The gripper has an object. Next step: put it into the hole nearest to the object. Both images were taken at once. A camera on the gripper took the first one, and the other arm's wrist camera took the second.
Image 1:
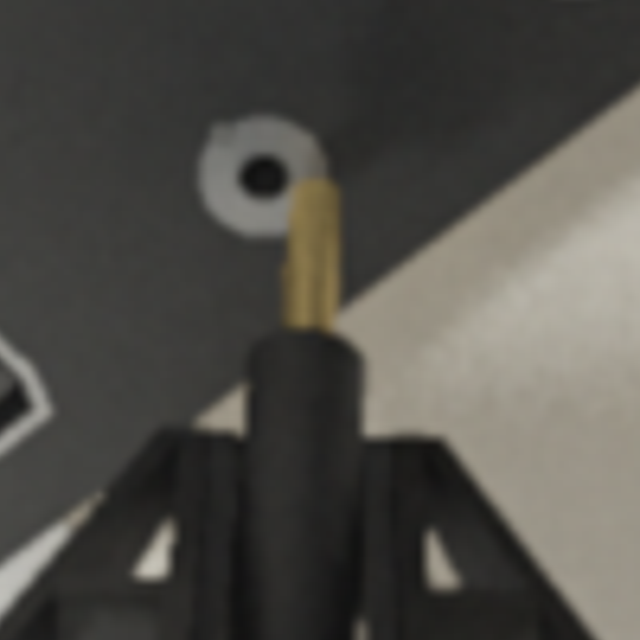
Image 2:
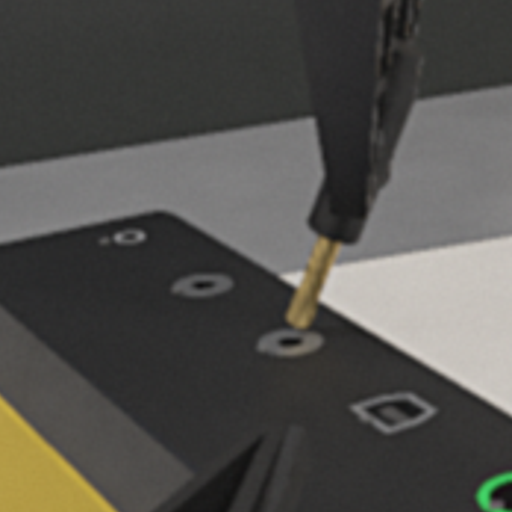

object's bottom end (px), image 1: (315, 189)
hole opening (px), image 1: (263, 177)
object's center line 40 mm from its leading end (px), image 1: (294, 611)
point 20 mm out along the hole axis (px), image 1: (254, 287)
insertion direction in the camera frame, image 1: [0.06, -0.44, 0.90]
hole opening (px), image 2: (290, 342)
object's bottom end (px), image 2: (297, 323)
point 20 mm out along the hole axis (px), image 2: (282, 226)
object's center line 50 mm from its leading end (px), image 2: (403, 51)
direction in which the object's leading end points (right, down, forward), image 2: [-0.39, 0.83, 0.40]
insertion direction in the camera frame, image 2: [0.00, 0.92, 0.39]
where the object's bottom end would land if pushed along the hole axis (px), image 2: (298, 332)
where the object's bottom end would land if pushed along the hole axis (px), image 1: (315, 181)
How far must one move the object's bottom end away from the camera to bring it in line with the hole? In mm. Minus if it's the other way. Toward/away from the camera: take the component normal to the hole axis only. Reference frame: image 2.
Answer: -4
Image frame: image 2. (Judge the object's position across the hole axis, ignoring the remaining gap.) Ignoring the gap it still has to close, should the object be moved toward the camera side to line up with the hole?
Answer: Yes
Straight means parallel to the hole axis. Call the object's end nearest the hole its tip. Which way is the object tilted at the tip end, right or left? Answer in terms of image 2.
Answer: Left
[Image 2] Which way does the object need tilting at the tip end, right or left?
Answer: Right
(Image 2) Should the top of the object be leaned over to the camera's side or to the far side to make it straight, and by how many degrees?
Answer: To the far side, 7.0 degrees.
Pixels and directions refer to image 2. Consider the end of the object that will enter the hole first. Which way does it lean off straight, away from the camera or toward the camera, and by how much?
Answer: Away from the camera, 7.0°
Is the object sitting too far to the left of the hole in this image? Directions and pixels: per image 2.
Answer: No
